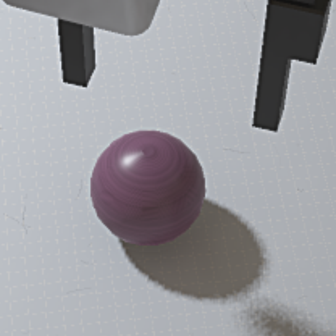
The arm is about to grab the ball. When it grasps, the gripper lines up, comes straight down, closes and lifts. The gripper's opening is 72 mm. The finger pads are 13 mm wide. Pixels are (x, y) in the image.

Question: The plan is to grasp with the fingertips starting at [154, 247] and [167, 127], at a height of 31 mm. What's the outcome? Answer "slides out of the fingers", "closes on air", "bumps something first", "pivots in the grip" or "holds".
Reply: holds
